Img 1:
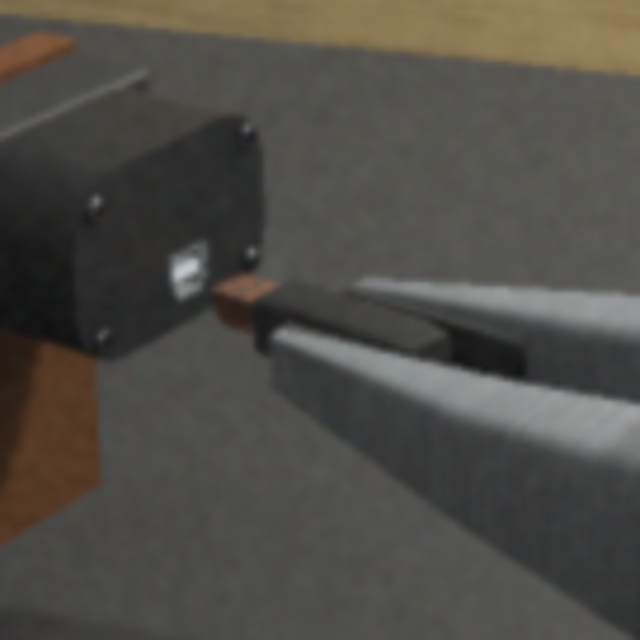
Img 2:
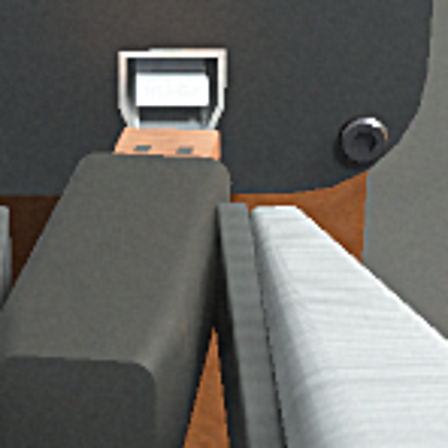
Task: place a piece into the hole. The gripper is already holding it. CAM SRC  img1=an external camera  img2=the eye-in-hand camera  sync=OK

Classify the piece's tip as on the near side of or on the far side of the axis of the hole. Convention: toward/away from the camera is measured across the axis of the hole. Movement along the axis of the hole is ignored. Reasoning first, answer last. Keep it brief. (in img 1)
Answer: Img 1: tip at (229, 300), hole at (189, 271)
Img 2: tip at (172, 168), hole at (171, 97)
Let g be the gap along the axis, d the offset away from img 1's camera, and s the offset downward in img 1
s ≈ 2.8 mm
In img 1 it looks 8.2 mm out along the axis: 0.81 g + 0.58 d = 8.2
In img 2 it looks -0.6 mm across the axis (right is positive): 0.81 d - 0.59 s = -0.6
Solving: g = 9.2 mm, d = 1.3 mm
Final answer: Far side
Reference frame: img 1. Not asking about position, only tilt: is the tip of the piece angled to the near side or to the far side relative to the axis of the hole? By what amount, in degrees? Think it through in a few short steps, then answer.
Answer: Tip at (229, 300)
30 mm back along its center line: (350, 341)
If it were straight, that would be at (369, 341)
The difference has a component of 15.9 px to the near side
At about 3.14 px/mm, that's 15.9 / 3.14 = 5.1 mm
Its rear end leans asin(5.1 / 30) = 10° that way, so its tip points to the far side
Final answer: 10° to the far side
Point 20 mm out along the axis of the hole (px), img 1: (279, 297)
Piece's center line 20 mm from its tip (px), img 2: (139, 255)
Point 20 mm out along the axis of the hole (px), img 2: (180, 185)
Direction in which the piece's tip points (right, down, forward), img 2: [0.15, -0.38, 0.91]
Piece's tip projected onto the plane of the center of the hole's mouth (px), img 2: (168, 129)
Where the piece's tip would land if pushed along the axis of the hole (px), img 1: (188, 288)
